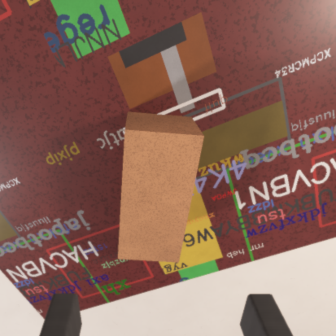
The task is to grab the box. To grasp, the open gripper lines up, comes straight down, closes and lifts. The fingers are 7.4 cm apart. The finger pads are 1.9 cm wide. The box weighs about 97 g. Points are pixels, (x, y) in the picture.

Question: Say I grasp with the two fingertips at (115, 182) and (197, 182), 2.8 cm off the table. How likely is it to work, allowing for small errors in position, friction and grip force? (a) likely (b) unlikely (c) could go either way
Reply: a
